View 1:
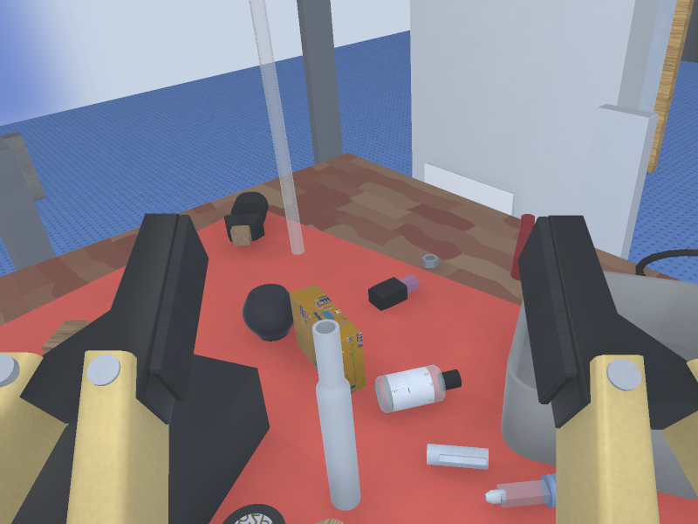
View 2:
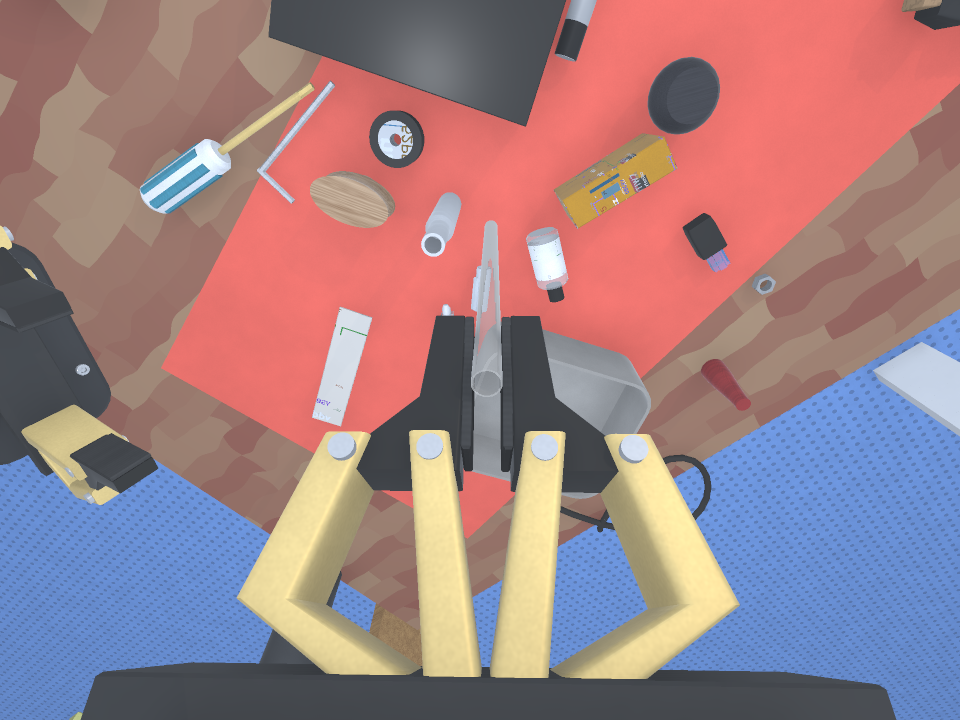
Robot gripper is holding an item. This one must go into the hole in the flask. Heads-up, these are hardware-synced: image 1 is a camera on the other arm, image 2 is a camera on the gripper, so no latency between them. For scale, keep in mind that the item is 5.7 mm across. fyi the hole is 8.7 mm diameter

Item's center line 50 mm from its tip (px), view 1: (281, 148)
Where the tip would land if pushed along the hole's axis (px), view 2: (490, 217)

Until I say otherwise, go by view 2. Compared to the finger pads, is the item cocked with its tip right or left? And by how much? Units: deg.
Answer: Right, 0.5 degrees

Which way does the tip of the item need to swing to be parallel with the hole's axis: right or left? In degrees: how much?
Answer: Left, 0.5 degrees
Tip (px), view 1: (298, 251)
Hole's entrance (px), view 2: (433, 245)
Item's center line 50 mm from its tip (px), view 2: (490, 254)

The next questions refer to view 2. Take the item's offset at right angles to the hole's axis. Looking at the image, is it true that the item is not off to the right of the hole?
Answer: No

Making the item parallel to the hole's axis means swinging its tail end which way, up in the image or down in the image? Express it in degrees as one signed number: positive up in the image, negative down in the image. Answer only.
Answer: -1.2
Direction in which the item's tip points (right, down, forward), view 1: [0.09, 0.84, 0.53]
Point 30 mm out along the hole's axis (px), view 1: (318, 269)
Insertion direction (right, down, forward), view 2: [0.02, -0.46, 0.89]
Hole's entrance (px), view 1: (325, 327)
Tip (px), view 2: (491, 226)
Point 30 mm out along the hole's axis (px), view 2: (426, 261)
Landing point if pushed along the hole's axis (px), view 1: (303, 290)

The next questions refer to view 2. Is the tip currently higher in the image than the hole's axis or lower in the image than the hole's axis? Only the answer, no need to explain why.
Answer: Higher

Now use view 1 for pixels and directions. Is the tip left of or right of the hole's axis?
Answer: Left

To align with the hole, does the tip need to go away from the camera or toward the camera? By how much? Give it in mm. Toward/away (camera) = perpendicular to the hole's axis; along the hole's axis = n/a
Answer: Toward, 30.9 mm

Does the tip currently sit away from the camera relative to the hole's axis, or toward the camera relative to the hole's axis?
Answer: Away
